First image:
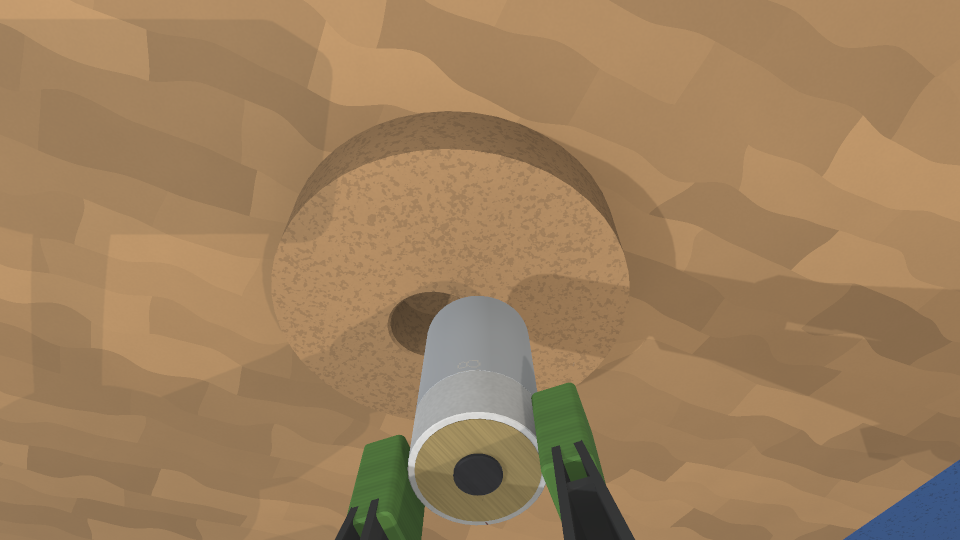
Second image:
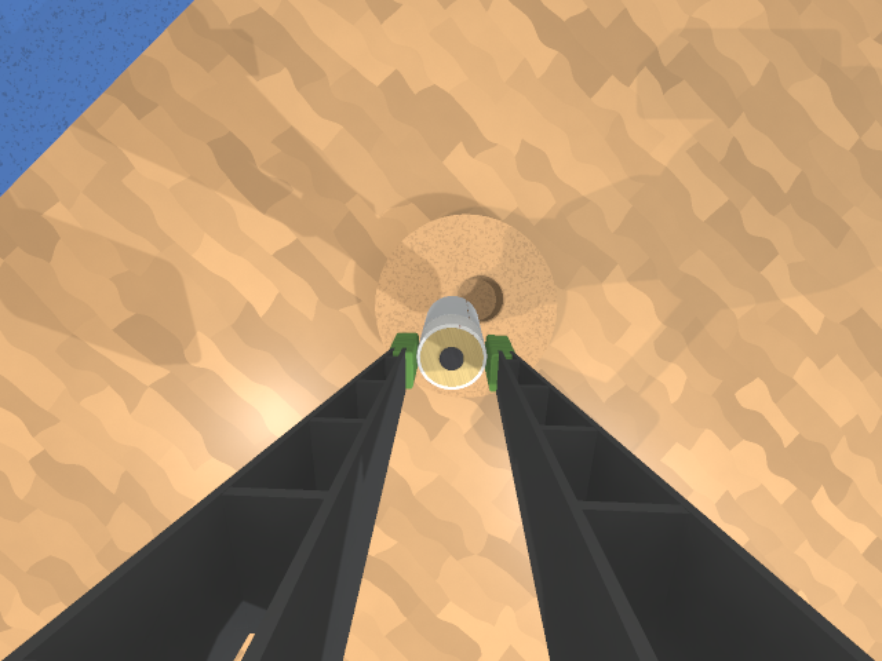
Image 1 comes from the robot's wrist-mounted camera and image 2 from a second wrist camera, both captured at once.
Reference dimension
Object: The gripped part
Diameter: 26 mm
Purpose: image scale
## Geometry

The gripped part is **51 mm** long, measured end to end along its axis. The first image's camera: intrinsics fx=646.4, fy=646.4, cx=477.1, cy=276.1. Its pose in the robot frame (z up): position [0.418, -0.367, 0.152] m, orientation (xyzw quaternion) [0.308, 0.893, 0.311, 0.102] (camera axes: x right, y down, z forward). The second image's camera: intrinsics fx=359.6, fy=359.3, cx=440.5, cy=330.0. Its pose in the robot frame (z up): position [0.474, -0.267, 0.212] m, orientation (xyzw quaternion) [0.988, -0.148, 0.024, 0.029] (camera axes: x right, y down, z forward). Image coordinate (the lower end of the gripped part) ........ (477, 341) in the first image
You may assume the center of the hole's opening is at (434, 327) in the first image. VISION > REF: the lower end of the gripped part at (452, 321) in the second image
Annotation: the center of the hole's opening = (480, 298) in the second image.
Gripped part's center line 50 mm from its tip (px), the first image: (478, 472)
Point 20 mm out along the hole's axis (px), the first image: (431, 376)
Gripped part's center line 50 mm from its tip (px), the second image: (451, 358)
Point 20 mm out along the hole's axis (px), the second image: (487, 297)
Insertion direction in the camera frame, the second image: [-0.06, -0.05, 1.00]
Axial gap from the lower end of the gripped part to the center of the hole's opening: 24.9 mm
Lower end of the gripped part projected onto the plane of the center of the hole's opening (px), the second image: (448, 320)
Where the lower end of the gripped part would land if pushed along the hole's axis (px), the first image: (477, 280)
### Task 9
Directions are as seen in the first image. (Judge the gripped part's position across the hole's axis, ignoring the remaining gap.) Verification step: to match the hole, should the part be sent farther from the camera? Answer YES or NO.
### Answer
YES
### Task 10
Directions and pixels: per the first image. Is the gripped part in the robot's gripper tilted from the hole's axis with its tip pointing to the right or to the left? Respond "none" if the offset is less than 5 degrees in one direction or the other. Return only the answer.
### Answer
none
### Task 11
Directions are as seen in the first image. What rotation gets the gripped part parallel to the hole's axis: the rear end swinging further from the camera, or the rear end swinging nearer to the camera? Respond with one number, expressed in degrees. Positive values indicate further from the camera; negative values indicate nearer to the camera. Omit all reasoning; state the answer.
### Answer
+15
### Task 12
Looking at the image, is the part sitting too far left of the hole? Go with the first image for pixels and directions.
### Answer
No
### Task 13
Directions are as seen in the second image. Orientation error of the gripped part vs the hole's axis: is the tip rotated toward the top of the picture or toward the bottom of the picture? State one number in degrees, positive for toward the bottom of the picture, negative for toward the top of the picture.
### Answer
-14
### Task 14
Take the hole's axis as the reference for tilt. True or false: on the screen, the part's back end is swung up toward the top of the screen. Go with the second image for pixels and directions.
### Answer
False
